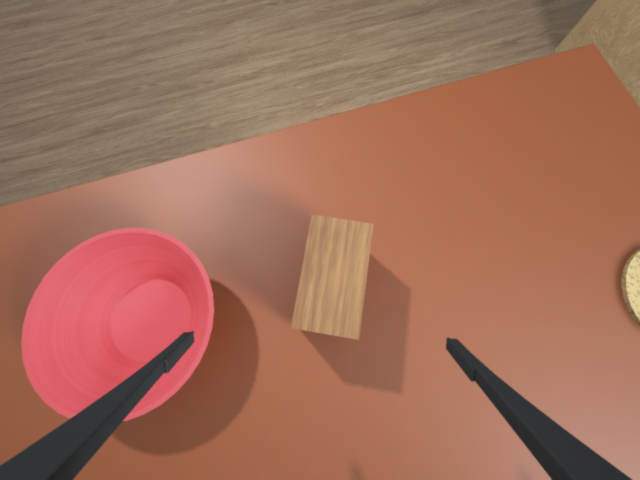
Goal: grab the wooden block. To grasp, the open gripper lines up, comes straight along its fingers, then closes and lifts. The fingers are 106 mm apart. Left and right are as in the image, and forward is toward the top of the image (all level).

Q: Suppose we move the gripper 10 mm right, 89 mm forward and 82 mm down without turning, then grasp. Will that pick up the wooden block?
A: No.

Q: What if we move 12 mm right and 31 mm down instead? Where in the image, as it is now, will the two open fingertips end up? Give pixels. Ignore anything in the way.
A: (241, 334) and (445, 339)

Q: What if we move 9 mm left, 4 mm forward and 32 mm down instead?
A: (202, 325) and (403, 331)
